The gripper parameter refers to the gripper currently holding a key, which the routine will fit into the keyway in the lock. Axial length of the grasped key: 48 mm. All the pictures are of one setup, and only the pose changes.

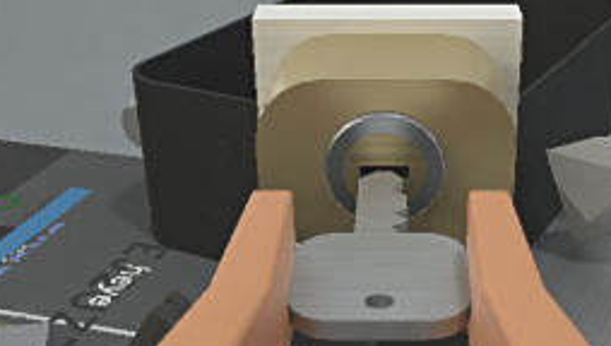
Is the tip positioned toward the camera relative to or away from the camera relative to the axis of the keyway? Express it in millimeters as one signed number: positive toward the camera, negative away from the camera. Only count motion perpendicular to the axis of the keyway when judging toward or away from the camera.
0.0

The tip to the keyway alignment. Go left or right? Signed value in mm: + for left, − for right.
0.0

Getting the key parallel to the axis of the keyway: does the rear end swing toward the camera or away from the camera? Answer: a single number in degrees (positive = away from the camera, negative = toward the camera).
0

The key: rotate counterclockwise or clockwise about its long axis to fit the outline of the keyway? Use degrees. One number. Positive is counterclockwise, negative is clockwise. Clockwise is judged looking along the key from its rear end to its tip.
0

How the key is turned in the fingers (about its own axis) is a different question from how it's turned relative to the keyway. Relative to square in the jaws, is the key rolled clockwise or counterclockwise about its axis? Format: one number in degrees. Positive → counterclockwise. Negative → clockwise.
0

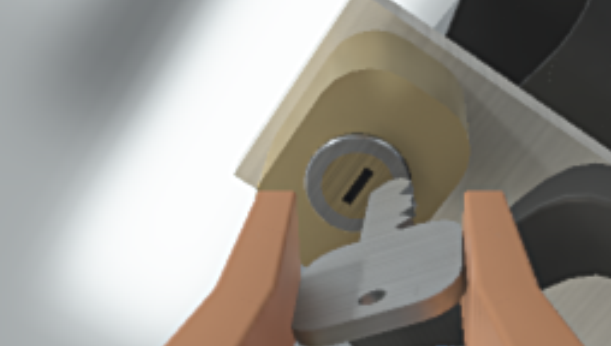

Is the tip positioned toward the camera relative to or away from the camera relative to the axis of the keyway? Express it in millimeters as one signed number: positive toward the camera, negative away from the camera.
11.3

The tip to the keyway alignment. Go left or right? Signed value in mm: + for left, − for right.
6.9

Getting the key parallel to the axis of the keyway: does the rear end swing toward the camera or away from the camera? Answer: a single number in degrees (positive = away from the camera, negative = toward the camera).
2

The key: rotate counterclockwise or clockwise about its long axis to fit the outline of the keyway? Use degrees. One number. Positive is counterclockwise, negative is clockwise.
36

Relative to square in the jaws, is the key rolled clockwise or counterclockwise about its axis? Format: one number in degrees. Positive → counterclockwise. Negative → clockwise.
19

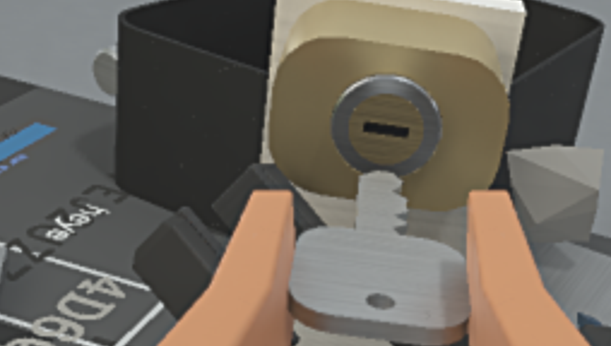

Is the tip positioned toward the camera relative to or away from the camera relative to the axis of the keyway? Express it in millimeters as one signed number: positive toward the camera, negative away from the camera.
-0.2

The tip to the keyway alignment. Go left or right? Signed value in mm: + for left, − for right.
0.0

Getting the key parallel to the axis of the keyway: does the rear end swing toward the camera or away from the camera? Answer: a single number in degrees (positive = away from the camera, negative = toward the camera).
0

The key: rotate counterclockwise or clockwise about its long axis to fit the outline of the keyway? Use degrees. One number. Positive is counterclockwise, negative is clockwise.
0

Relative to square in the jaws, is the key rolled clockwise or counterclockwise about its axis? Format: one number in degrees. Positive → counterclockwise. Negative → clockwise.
-9

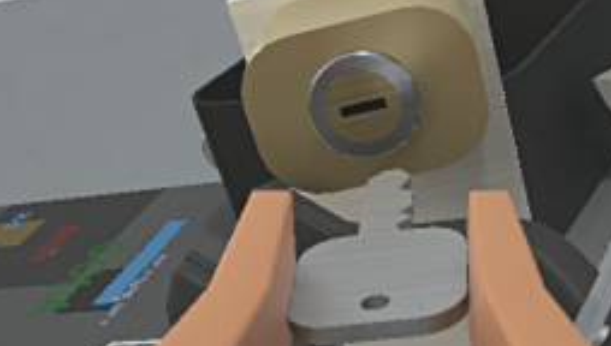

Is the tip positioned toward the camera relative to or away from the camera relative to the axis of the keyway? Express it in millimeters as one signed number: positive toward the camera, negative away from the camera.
-3.8

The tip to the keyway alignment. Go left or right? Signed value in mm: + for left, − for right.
6.4

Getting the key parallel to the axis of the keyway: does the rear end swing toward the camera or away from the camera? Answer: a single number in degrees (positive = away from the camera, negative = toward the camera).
-1

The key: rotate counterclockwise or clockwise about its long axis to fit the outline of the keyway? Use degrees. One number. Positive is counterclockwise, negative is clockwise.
6

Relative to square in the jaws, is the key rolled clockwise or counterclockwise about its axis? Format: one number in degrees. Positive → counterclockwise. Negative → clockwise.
9

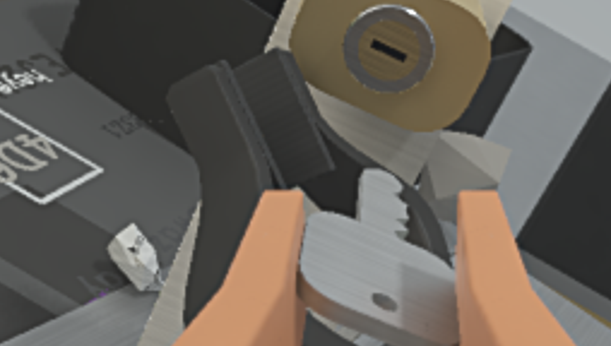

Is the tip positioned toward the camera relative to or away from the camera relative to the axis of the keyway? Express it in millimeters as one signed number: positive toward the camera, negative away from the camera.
0.1

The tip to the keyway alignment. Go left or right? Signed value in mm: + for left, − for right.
0.0

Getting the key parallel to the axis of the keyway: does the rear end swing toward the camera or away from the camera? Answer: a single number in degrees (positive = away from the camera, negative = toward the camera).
0

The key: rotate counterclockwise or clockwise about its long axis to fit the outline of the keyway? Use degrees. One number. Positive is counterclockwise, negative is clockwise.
0

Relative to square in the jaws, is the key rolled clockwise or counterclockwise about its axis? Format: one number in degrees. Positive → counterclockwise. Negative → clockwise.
-26

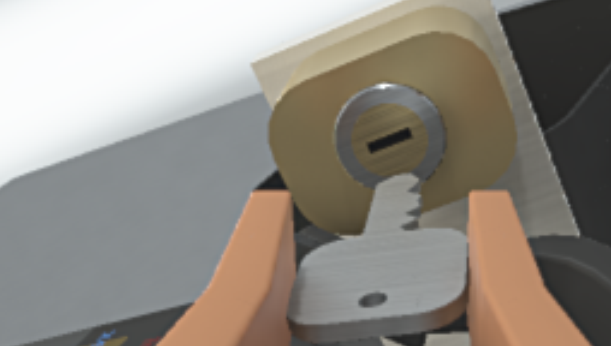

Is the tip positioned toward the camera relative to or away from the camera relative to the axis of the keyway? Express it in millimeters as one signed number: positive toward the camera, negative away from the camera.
-1.1

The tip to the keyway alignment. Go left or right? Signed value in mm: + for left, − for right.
3.4

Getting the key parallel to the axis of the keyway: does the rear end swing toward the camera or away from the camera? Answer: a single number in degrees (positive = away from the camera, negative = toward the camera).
-5

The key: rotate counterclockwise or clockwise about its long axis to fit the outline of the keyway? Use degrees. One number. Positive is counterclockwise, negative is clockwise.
12

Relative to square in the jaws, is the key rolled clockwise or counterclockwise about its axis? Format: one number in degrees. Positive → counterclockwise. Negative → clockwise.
11
